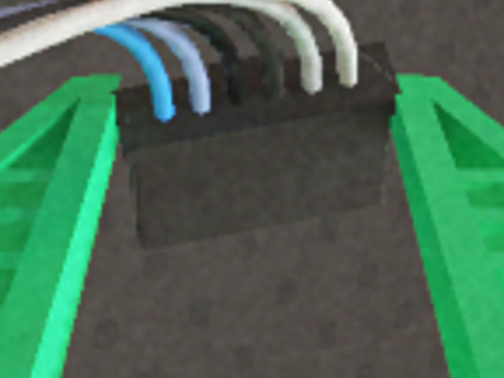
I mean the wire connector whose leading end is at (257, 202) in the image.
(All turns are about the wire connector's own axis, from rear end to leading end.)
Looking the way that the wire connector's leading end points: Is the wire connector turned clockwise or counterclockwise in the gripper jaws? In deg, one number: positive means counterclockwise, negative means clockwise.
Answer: 12.7
